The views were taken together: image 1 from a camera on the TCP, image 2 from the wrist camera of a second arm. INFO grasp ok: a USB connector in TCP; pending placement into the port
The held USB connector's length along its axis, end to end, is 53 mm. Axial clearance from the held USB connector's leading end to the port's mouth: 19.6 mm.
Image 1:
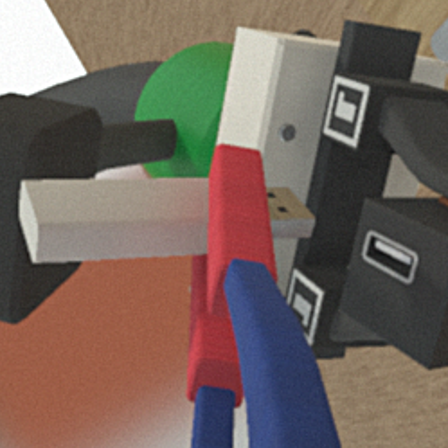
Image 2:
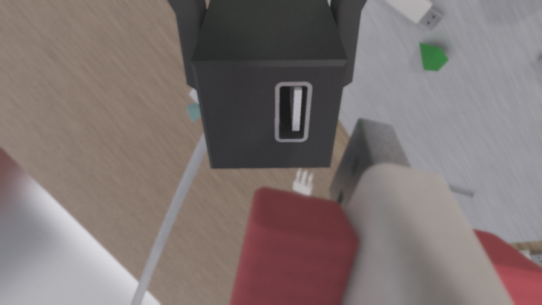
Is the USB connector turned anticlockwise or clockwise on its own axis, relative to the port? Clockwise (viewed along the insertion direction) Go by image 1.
clockwise
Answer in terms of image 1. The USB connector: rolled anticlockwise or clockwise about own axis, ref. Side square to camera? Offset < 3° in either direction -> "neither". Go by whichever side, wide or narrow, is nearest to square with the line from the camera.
clockwise
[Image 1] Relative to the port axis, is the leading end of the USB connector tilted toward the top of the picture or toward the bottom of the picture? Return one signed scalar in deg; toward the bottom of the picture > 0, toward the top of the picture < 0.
-0.2
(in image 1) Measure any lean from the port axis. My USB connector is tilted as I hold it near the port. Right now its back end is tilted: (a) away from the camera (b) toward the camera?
a
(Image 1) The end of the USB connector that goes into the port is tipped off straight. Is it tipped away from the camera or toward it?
toward
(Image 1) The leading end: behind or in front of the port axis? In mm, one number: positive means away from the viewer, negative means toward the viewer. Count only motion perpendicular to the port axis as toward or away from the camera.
+4
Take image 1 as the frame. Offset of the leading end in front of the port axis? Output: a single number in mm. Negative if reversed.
-4
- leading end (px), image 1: [299, 211]
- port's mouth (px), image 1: [389, 256]
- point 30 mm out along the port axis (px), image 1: [273, 263]
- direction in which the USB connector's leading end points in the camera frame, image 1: [0.93, -0.01, 0.37]
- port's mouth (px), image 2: [292, 114]
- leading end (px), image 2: [358, 158]
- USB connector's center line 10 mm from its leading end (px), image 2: [372, 212]
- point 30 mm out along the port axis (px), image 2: [305, 260]
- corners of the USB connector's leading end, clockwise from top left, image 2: [358, 116], [393, 124], [358, 195], [328, 188]
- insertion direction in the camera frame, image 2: [-0.01, -0.69, 0.72]
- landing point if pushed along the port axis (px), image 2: [336, 78]
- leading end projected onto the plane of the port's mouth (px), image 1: [371, 210]
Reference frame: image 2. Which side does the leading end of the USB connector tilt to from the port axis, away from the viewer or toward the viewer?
away
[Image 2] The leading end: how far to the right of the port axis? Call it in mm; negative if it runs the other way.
+9
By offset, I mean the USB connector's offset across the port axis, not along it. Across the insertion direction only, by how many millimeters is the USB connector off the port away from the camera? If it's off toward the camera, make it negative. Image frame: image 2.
-6 mm
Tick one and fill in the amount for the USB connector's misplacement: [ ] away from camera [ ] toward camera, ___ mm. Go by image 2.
Toward camera, 6 mm
